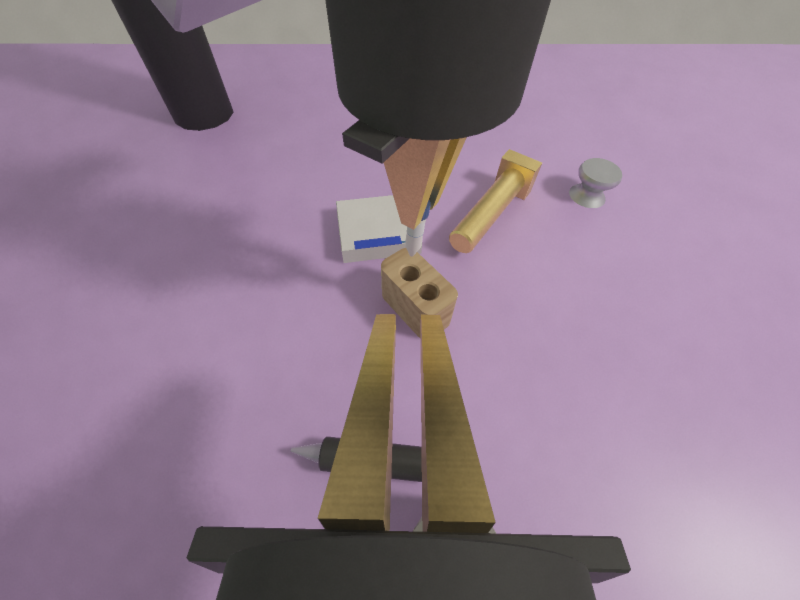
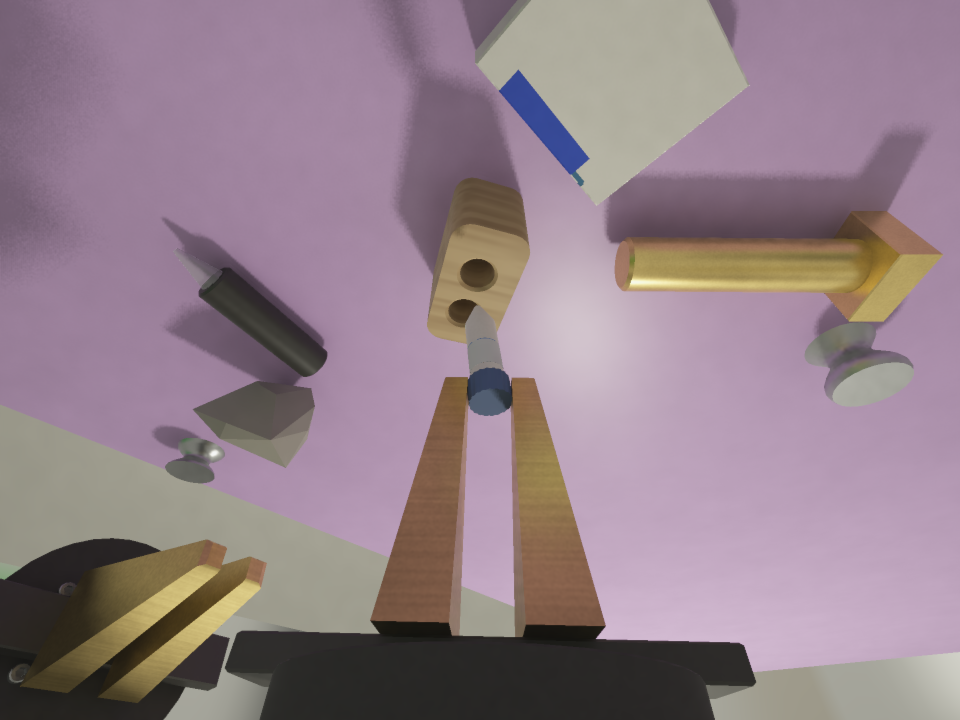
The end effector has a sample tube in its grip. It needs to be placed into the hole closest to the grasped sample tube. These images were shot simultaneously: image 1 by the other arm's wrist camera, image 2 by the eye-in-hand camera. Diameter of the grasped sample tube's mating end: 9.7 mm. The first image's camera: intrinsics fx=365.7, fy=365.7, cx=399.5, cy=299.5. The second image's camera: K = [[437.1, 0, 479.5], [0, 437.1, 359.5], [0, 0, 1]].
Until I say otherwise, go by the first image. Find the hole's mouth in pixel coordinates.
(409, 272)
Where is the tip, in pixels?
(411, 255)
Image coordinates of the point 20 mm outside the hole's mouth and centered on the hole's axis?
(411, 252)
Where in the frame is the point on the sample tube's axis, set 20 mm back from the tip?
(415, 230)
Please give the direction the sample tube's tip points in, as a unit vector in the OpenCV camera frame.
[-0.08, 0.60, 0.80]
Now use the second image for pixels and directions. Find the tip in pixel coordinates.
(477, 308)
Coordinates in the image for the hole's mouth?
(477, 275)
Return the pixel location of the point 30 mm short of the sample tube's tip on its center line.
(487, 375)
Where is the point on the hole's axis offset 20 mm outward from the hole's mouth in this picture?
(477, 311)
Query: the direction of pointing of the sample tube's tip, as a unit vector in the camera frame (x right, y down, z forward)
[-0.09, -0.72, 0.68]
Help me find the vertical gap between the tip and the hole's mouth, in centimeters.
1.79 cm
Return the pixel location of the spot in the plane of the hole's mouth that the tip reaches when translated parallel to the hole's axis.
(478, 276)
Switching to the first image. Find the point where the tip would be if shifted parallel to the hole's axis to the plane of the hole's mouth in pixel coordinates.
(410, 272)
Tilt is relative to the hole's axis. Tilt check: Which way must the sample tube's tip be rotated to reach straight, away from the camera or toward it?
The tip must be rotated 5° away from the camera.
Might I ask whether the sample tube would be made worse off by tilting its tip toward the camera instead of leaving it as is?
Yes
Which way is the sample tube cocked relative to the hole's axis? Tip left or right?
Left
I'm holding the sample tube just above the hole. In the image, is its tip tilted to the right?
No
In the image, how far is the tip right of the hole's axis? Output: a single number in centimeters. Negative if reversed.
0.05
